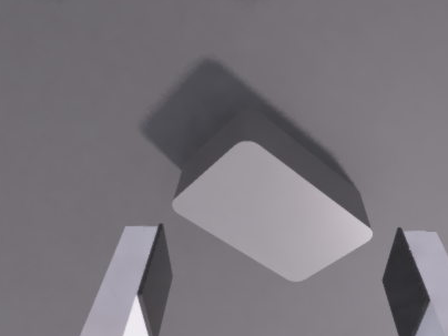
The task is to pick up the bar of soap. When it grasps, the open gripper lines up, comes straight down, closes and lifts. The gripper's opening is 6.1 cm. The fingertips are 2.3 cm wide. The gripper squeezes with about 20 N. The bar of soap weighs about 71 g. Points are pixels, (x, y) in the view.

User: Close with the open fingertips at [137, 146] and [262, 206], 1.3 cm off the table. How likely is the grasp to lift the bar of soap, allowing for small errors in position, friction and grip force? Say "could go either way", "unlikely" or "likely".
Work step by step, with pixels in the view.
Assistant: Way in: a finger hits the bar of soap at [248, 237].
Answer: unlikely
